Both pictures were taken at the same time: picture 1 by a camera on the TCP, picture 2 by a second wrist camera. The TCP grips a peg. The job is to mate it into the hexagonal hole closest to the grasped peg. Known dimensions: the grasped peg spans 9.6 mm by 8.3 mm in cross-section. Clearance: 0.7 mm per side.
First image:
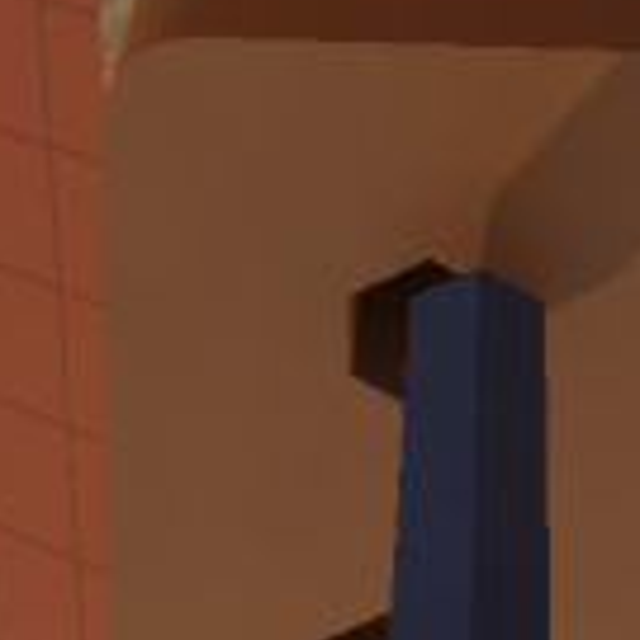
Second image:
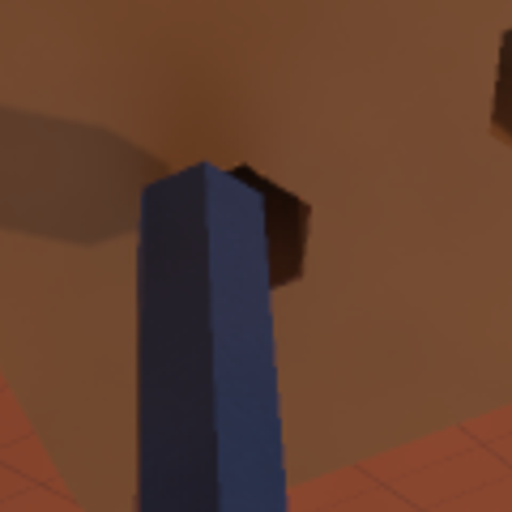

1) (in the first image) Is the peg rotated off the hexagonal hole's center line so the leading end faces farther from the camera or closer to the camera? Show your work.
If it were straight, the peg would be seen about 29° from end-on
It's seen about 31° from end-on
Its tail end leans 31 - 29 = 2° farther from the camera, so its leading end points closer to the camera
Final answer: closer

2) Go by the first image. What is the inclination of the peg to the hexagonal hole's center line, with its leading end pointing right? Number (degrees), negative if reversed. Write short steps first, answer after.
Leading end at (476, 333)
20 mm back along its center line: (472, 522)
If it were straight, that would be at (474, 510)
The difference has a component of 1.9 px left
At about 17.98 px/mm, that's 1.9 / 17.98 = 0.1 mm
Its tail end leans asin(0.1 / 20) = 0° that way
Final answer: 0

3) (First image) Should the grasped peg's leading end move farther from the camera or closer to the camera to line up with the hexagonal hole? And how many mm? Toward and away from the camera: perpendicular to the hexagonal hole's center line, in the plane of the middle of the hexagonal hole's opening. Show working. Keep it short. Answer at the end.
The first image: leading end at (476, 333), hexagonal hole at (429, 337)
The second image: leading end at (199, 221), hexagonal hole at (235, 235)
Let g be the gap along the axis, d the offset away from the first image's camera, and s the offset to the right in the first image
s ≈ 3.0 mm
In the first image it looks -0.4 mm out along the axis: 0.49 g + 0.87 d - 0.01 s = -0.4
In the second image it looks -0.9 mm out along the axis: 0.5 g - 0.38 d - 0.78 s = -0.9
Solving: g = 1.8 mm, d = -1.4 mm
Final answer: 1.4 mm farther
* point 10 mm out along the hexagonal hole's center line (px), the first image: (425, 420)
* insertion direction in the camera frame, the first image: [0.04, -0.34, 0.94]
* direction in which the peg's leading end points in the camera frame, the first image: [0.05, -0.38, 0.92]
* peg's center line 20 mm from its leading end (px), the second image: (205, 381)
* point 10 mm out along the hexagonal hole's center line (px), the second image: (234, 312)
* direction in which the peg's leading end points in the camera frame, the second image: [0.01, -0.33, 0.94]
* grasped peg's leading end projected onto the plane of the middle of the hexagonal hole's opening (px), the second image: (200, 208)
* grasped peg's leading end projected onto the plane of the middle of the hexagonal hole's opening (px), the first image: (476, 319)

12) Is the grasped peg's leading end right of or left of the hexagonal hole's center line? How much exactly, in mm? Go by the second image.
2.6 mm left

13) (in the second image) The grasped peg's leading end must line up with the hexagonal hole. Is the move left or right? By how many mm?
2.6 mm right
